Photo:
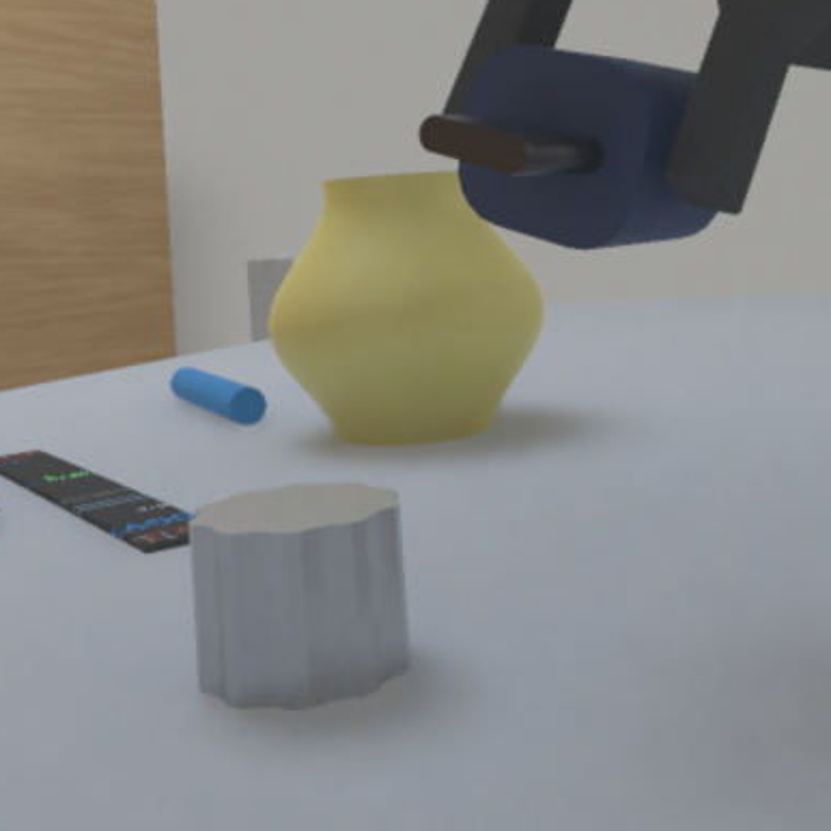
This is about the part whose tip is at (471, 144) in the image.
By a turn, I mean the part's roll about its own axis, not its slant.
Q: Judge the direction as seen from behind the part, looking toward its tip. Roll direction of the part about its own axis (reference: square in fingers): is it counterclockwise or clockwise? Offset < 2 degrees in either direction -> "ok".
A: counterclockwise
